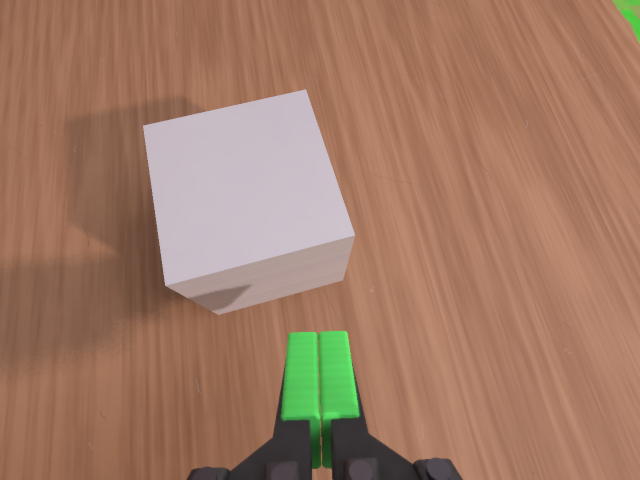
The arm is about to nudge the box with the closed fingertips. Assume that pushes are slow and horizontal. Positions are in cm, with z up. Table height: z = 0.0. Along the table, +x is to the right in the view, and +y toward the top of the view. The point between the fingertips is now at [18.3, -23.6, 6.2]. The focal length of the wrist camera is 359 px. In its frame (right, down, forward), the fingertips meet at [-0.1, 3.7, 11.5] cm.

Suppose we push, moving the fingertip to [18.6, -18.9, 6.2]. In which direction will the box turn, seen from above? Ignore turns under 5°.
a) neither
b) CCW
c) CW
b

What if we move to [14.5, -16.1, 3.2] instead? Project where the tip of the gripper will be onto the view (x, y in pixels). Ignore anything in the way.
[239, 189]

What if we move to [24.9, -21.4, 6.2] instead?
[511, 286]

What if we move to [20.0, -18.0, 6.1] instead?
[364, 198]

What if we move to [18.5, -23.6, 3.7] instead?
[323, 358]
